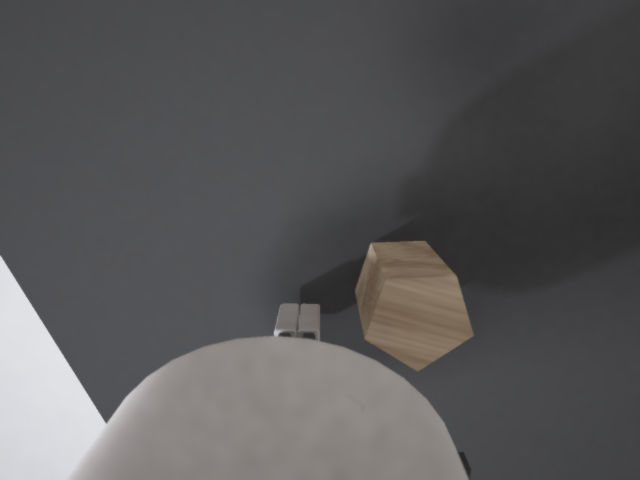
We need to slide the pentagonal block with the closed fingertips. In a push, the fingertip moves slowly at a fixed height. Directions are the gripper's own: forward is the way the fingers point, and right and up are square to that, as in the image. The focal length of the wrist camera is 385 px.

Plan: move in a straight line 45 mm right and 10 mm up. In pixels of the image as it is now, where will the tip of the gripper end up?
(400, 298)

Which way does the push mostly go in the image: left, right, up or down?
right

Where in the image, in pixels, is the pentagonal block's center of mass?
(407, 296)

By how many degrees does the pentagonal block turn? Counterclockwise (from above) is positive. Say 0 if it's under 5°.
18
